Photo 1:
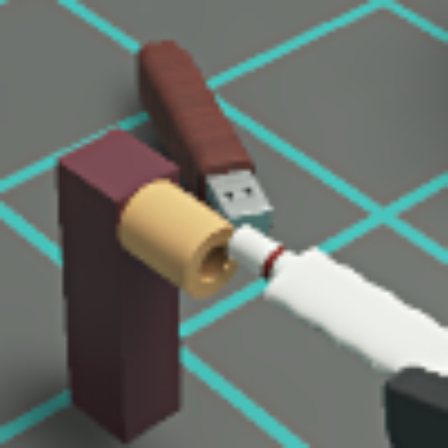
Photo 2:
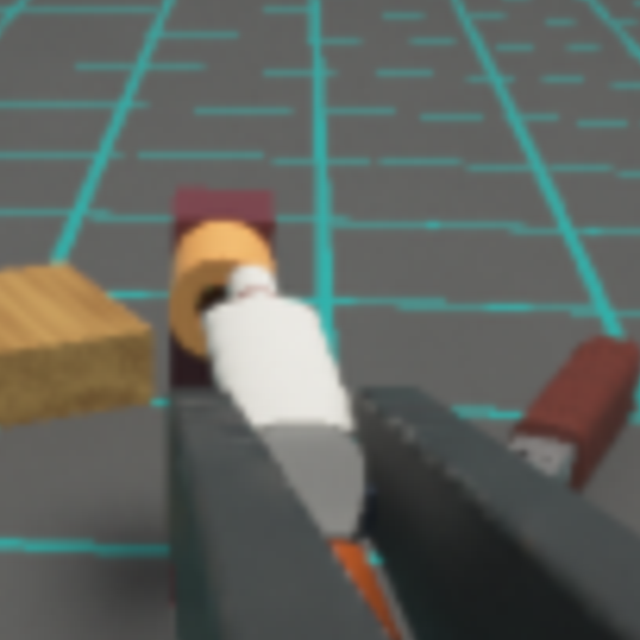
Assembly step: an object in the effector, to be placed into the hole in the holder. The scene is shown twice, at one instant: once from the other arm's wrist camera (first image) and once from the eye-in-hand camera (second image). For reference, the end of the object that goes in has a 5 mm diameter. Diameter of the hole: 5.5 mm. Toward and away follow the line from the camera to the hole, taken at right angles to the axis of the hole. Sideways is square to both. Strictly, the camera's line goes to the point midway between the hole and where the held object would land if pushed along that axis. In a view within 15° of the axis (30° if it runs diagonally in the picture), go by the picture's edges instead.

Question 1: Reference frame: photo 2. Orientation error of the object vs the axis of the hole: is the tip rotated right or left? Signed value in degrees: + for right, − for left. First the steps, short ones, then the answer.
Tip at (250, 287)
50 mm back along its center line: (316, 516)
If it were straight, that would be at (252, 482)
The difference has a component of 64.5 px right
At about 12.25 px/mm, that's 64.5 / 12.25 = 5.3 mm
Its tail end leans asin(5.3 / 50) = 6° that way, so its tip points left
Answer: -6
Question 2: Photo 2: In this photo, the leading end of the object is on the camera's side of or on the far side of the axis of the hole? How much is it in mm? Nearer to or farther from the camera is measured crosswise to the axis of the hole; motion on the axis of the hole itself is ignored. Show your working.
Photo 2: tip at (250, 287), hole at (221, 309)
Photo 1: tip at (238, 241), hole at (215, 262)
Let g be the gap along the axis, d the offset away from photo 2's camera, and s the offset to the right in photo 2
s ≈ 3.1 mm
In photo 2 it looks -2.4 mm out along the axis: 0.32 g + 0.95 d - 0.02 s = -2.4
In photo 1 it looks 0.9 mm out along the axis: 0.83 g + 0.43 d + 0.34 s = 0.9
Solving: g = 1.3 mm, d = -2.9 mm
Answer: Camera's side, 2.9 mm
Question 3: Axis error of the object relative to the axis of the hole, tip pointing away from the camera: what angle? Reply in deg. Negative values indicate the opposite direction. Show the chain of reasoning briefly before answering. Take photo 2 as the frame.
Tip at (250, 287)
50 mm back along its center line: (316, 516)
If it were straight, that would be at (252, 482)
The difference has a component of 35.7 px away from the camera
At about 11.27 px/mm, that's 35.7 / 11.27 = 3.2 mm
Its tail end leans asin(3.2 / 50) = 4° that way, so its tip points towards the camera
Answer: -4
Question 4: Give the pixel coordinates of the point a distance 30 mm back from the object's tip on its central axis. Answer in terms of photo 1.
(410, 347)
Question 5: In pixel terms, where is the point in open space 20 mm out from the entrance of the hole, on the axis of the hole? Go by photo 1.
(317, 333)
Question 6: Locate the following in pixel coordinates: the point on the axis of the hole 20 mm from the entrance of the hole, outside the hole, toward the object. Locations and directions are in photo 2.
(219, 376)
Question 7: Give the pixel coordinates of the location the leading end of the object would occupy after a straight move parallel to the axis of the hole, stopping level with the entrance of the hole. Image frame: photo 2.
(250, 283)
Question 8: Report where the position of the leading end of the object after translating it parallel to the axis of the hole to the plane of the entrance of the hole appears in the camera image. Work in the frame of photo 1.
(231, 236)
